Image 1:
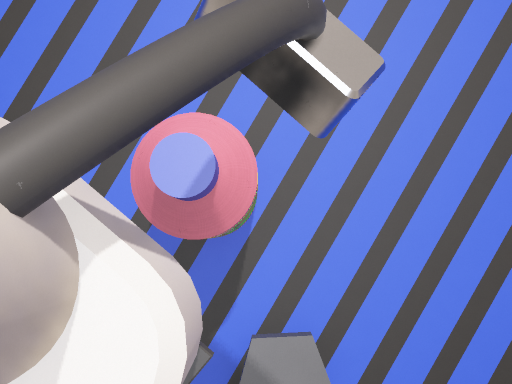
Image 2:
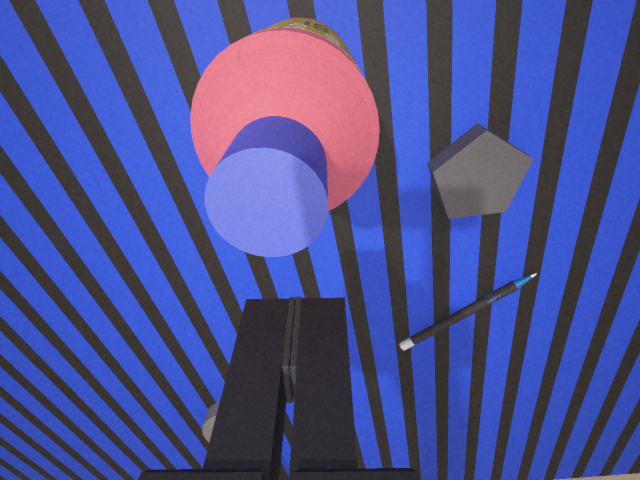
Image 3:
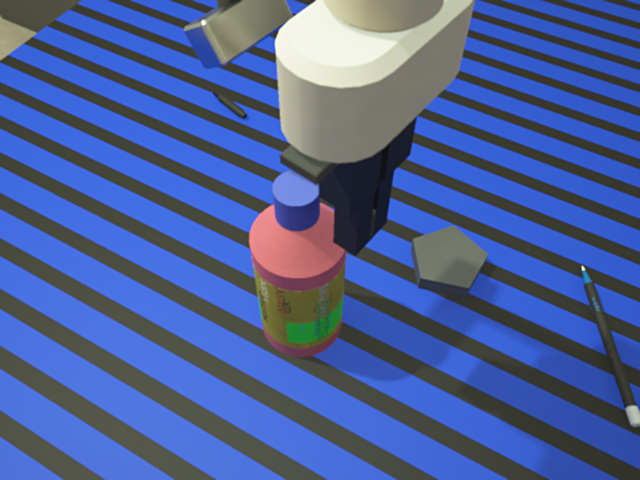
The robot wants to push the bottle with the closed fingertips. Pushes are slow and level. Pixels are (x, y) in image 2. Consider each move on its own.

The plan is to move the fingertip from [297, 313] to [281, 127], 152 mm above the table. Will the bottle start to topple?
Yes

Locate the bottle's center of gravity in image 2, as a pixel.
[294, 105]

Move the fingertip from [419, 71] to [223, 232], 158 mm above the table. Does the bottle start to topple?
Yes.
